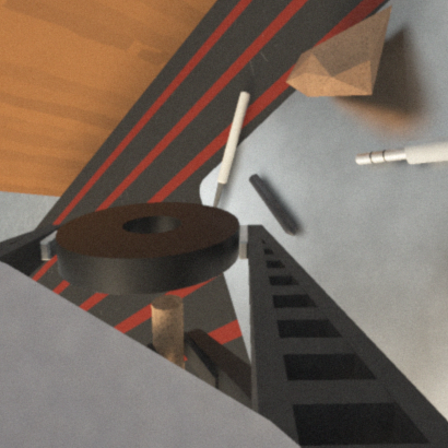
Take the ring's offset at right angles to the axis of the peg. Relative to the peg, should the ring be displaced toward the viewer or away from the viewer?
Toward the viewer

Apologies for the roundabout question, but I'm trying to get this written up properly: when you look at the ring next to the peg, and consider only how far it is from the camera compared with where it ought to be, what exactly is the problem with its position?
It's too far from the camera

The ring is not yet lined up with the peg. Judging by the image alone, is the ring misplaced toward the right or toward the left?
Toward the left

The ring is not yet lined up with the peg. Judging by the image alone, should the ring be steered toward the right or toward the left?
Toward the right

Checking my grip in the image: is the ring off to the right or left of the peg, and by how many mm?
Left, 3 mm
